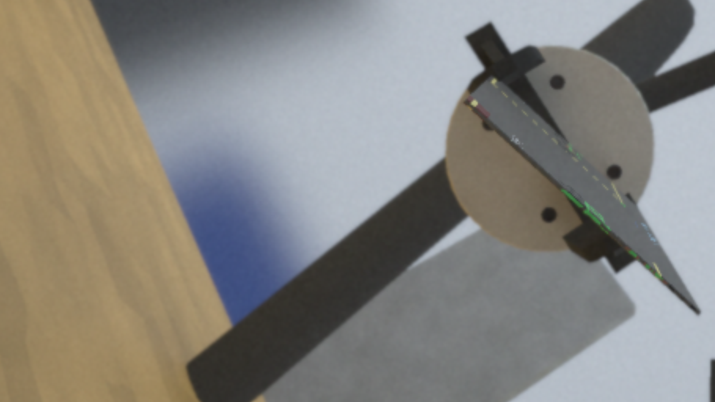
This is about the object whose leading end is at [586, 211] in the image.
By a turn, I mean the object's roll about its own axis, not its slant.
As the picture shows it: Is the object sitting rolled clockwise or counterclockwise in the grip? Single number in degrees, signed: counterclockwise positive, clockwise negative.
+14

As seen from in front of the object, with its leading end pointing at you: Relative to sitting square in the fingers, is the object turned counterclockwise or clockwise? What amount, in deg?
counterclockwise, 14°

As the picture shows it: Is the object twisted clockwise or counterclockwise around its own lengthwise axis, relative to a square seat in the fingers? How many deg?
counterclockwise, 14°

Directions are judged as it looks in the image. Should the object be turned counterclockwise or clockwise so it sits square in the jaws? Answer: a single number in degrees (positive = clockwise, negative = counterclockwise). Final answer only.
+14

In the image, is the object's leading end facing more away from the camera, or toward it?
toward
